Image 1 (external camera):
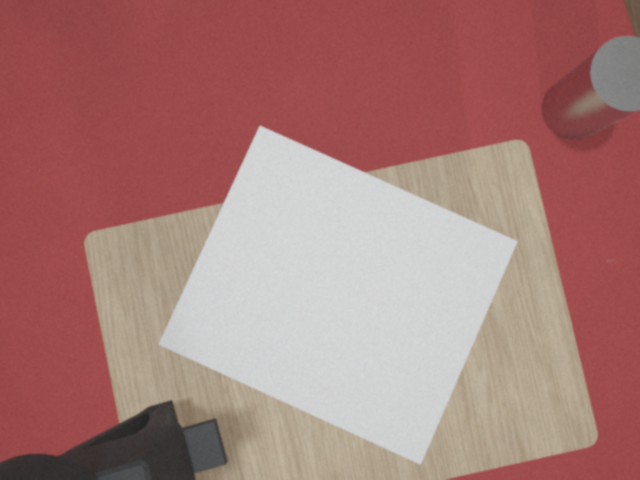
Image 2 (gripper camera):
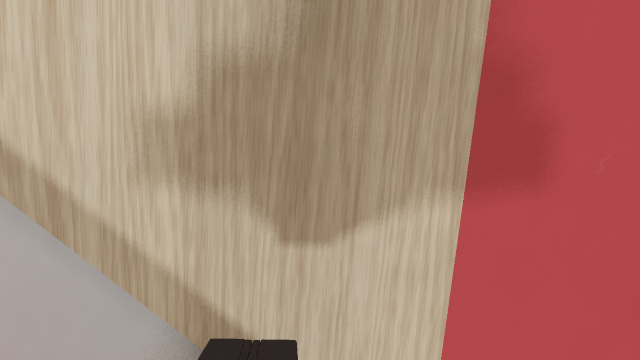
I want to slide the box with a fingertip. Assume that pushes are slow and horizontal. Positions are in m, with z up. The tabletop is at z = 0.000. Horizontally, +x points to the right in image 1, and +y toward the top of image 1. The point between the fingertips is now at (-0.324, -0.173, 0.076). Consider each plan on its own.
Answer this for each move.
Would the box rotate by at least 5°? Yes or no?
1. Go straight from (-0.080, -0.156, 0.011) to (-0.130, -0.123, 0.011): No
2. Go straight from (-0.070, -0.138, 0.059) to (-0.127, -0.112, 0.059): No
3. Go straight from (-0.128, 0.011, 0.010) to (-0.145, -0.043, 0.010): Yes
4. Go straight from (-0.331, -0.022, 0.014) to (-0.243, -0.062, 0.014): No
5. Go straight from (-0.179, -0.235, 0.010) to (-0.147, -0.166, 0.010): Yes
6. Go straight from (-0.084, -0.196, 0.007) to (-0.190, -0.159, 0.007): Yes
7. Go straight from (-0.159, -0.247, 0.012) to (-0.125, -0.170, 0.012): Yes
